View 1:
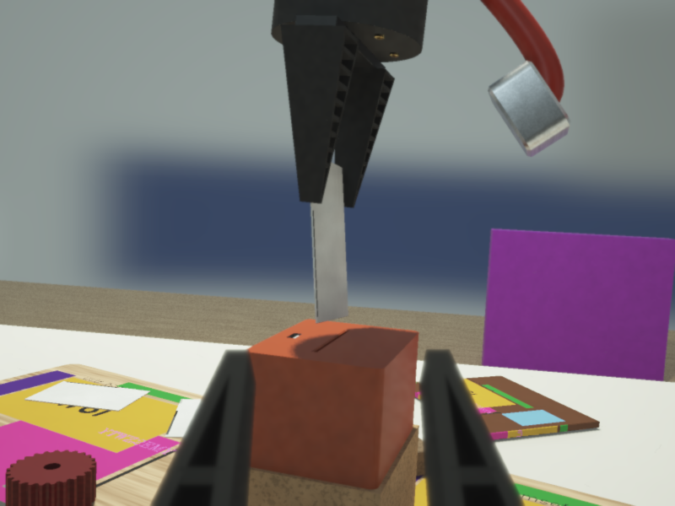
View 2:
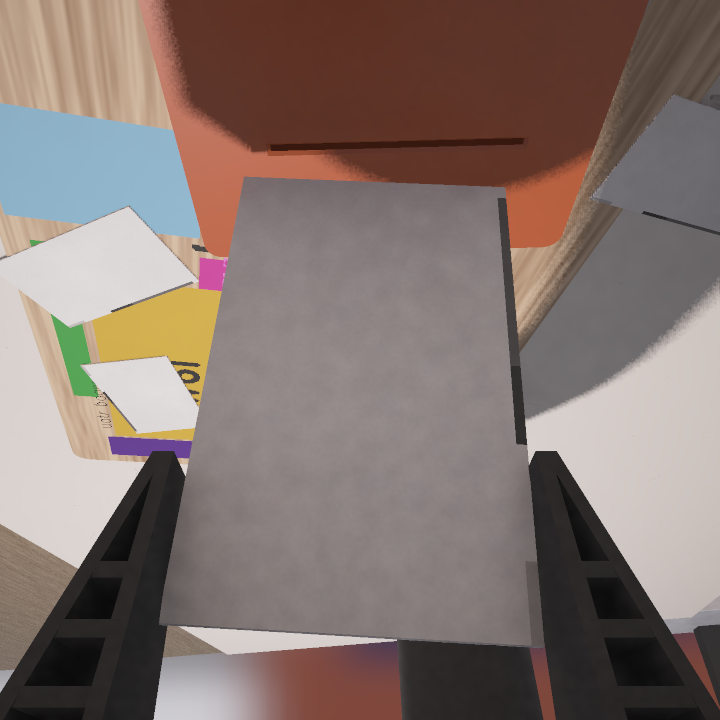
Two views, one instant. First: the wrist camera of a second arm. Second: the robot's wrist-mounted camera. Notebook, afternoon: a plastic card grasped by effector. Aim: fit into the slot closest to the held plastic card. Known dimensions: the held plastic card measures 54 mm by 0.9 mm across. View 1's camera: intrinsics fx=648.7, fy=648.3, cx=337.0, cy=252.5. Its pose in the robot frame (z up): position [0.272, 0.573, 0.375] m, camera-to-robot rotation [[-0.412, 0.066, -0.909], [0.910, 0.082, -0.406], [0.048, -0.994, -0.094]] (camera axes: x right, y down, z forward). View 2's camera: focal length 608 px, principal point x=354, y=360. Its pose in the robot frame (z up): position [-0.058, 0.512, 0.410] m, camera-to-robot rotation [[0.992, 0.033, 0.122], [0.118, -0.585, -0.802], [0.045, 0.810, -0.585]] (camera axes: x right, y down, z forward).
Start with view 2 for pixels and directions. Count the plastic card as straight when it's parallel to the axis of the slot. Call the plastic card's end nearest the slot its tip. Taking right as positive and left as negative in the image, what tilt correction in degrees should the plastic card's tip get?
-7°

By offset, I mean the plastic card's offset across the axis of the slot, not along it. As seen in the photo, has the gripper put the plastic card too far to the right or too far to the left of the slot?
It has put it too far to the left.

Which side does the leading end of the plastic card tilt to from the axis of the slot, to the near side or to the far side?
near side

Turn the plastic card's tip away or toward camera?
away

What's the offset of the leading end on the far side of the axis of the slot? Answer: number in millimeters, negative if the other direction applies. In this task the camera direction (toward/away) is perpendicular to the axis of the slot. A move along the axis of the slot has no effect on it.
0.8

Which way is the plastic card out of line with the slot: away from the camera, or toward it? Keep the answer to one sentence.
It is out of line away from the camera.
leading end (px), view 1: x=333, y=319
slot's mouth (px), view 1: x=331, y=340
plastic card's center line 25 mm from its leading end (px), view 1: x=331, y=272
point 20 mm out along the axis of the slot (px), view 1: x=333, y=302
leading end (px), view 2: x=373, y=182
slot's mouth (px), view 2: x=398, y=146
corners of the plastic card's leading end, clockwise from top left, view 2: x=250, y=176, x=498, y=186, x=497, y=189, x=251, y=179
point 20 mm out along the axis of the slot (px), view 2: x=406, y=208
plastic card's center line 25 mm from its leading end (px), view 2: x=368, y=280
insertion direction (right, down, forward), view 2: [-0.05, -0.81, 0.58]
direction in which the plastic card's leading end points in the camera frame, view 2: [0.06, -0.88, 0.48]
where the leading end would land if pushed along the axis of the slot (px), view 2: x=371, y=153
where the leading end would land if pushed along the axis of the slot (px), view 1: x=332, y=337
